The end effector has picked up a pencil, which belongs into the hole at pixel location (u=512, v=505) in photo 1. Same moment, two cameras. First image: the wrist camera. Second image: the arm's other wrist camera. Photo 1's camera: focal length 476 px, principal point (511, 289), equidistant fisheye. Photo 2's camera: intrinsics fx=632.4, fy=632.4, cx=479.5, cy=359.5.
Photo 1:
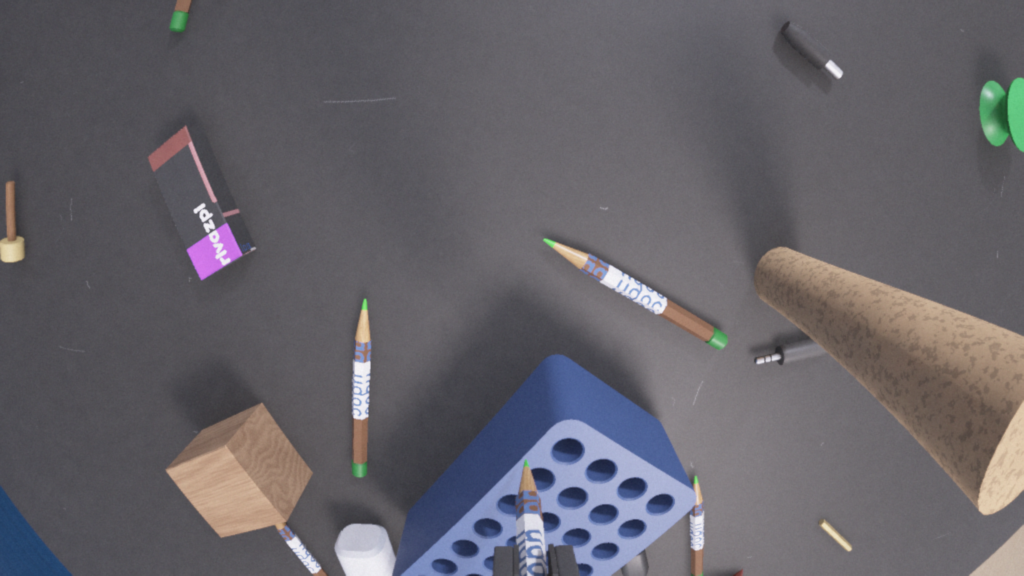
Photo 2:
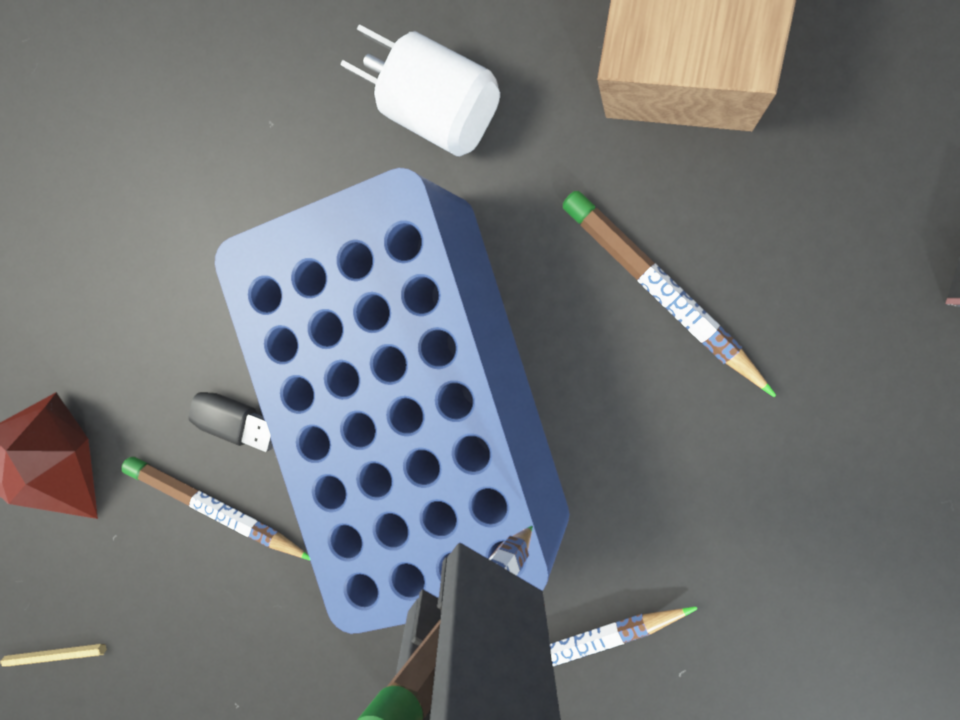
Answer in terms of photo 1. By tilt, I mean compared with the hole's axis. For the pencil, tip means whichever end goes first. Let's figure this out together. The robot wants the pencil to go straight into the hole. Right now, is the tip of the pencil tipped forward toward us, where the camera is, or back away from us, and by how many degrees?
Forward toward us, 4 degrees.
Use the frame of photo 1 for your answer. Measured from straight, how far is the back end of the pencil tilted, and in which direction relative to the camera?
4°, away from the camera
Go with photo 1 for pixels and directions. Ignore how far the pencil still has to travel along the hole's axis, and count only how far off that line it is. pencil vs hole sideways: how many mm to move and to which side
5 mm, left
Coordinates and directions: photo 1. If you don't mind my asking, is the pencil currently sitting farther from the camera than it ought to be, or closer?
closer
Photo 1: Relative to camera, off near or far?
Near
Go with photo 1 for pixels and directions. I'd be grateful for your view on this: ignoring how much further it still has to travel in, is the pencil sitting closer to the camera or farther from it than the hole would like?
closer
